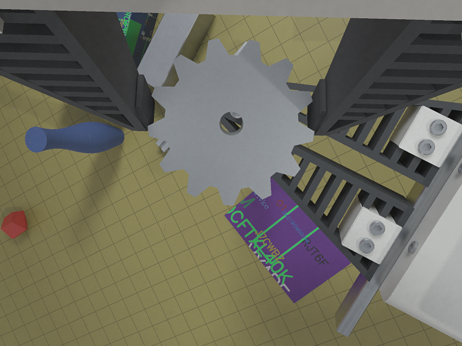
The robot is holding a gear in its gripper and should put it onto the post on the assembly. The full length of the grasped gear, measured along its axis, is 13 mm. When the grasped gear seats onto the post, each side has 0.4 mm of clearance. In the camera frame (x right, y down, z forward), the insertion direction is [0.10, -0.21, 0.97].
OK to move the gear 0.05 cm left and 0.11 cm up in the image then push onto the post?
Not yet. Swing the gear's rear end 6° left and 3° down in the image, pivoting on its leading end. Then make that move, and slide it straight on.
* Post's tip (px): (237,110)
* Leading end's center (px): (231,121)
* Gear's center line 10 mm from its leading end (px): (231,123)
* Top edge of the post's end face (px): (237,104)
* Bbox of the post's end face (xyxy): [231, 104, 243, 116]
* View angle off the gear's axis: 3°
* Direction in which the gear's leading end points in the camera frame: [0.00, -0.16, 0.99]
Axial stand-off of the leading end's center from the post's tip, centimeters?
Hard to tell when looking along the axis: about 2.40 to 4.10 cm. A side view would settle it.
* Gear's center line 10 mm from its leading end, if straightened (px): (227,125)
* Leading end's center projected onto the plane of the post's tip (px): (238,113)
